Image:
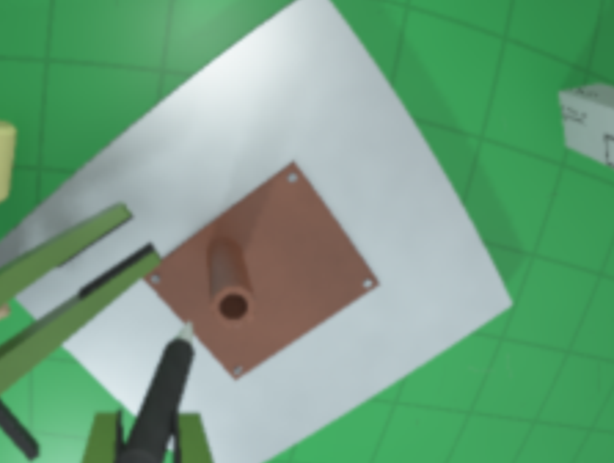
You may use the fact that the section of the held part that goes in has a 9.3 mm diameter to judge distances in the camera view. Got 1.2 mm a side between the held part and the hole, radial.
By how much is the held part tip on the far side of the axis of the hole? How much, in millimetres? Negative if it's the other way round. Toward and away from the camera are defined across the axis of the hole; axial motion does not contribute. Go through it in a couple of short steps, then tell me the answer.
Tip at (189, 323), hole at (233, 307)
Gap along the axis ≈ 8.3 mm
Pushed straight in, it lands at (189, 314)
Its miss has a component of 3.0 px further from the camera
Scale that way ≈ 2.28 px/mm
Offset = 3.0 / 2.28 = 1.3 mm
Final answer: 1.3
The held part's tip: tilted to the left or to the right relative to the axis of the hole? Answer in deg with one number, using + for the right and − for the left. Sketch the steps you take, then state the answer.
Tip at (189, 323)
50 mm back along its center line: (170, 377)
If it were straight, that would be at (190, 396)
The difference has a component of 18.0 px to the left
At about 3.2 px/mm, that's 18.0 / 3.2 = 5.6 mm
Its tail end leans asin(5.6 / 50) = 6° that way, so its tip points to the right
Final answer: 6
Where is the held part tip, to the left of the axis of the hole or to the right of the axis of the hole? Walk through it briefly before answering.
Tip at (189, 323), hole at (233, 307)
Gap along the axis ≈ 8.3 mm
Pushed straight in, it lands at (189, 314)
Its miss has a component of 44.9 px to the left
Scale that way ≈ 2.54 px/mm
Offset = 44.9 / 2.54 = 17.7 mm
Final answer: left
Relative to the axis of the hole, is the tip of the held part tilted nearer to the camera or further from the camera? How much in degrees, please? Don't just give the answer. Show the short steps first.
Tip at (189, 323)
50 mm back along its center line: (170, 377)
If it were straight, that would be at (190, 396)
The difference has a component of 19.2 px nearer to the camera
At about 2.69 px/mm, that's 19.2 / 2.69 = 7.1 mm
Its tail end leans asin(7.1 / 50) = 8° that way, so its tip points further from the camera
Final answer: further, 8°
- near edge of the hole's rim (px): (232, 293)
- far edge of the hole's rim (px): (234, 320)
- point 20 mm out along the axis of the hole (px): (237, 330)
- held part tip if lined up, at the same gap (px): (235, 316)
